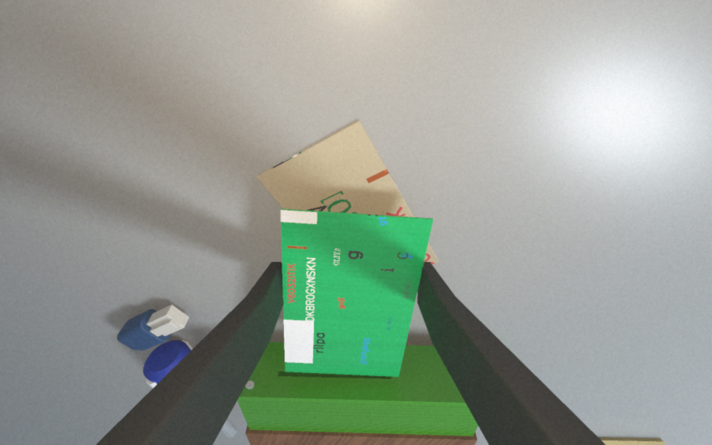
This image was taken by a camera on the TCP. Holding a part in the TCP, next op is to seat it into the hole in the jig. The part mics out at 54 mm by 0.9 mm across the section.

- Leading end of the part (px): x=342, y=373
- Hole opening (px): x=334, y=374
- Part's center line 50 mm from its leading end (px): x=350, y=292
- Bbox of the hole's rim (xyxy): [277, 370, 391, 378]
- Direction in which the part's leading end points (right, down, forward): [-0.07, 0.87, 0.49]
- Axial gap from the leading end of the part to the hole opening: 5.5 mm
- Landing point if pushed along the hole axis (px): x=342, y=379
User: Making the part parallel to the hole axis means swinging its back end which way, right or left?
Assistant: Left
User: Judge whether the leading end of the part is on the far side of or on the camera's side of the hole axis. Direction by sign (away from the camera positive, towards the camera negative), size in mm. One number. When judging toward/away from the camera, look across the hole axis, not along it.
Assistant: -3.0
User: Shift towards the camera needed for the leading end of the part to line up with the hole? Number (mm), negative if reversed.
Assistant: -3.0
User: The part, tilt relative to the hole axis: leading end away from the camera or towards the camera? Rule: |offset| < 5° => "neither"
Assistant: Towards
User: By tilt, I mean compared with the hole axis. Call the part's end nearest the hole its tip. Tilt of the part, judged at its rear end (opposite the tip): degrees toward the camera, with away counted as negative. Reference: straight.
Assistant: -8.0°
